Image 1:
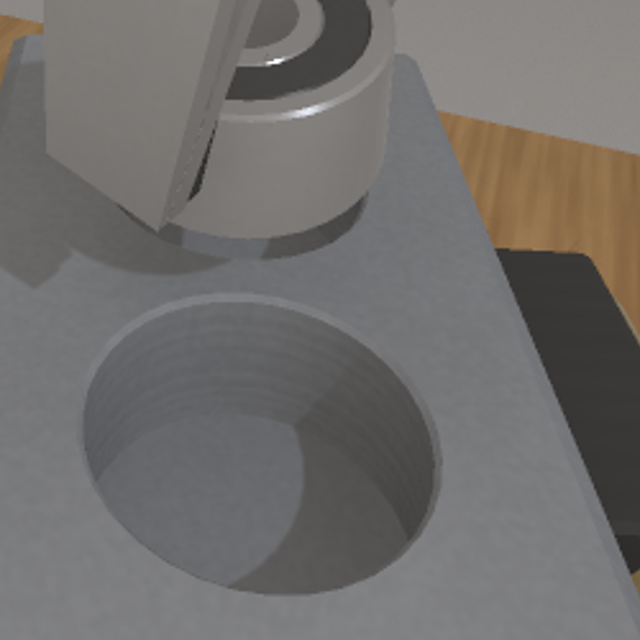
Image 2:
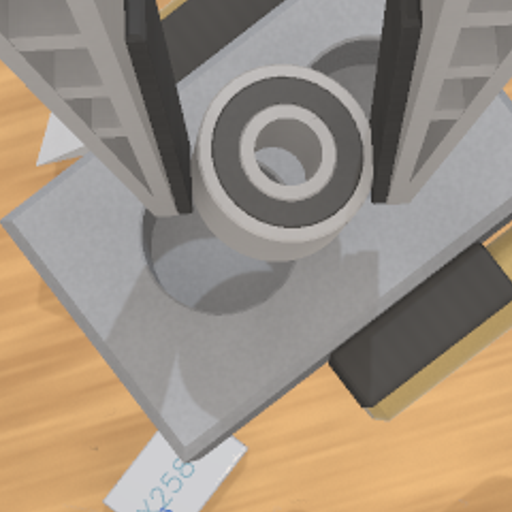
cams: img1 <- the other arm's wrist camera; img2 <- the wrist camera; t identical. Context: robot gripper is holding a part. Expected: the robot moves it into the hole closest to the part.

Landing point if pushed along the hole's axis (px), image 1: (231, 239)
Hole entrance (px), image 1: (233, 169)
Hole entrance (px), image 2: (219, 233)
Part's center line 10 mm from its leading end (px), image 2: (287, 153)

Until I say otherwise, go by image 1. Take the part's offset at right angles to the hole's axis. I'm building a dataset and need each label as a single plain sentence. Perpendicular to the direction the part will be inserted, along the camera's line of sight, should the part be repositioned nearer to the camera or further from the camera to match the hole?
It should be repositioned further from the camera.
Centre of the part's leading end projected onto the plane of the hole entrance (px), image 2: (275, 196)

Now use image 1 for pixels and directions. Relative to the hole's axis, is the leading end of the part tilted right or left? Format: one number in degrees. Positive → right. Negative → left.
2

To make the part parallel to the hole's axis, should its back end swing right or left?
Right
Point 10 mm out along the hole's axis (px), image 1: (241, 66)
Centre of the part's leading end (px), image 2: (274, 178)
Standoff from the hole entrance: 10.4 mm
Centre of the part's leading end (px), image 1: (239, 123)

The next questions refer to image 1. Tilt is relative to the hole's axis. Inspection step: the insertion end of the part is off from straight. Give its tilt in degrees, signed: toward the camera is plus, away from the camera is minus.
-11°

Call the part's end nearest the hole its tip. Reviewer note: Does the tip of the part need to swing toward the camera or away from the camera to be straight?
The tip needs to swing 11° toward the camera.
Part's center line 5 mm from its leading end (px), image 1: (240, 71)

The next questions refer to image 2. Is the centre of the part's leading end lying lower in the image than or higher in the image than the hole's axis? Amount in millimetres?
5.0 mm higher

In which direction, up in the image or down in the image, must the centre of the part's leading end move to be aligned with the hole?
Down
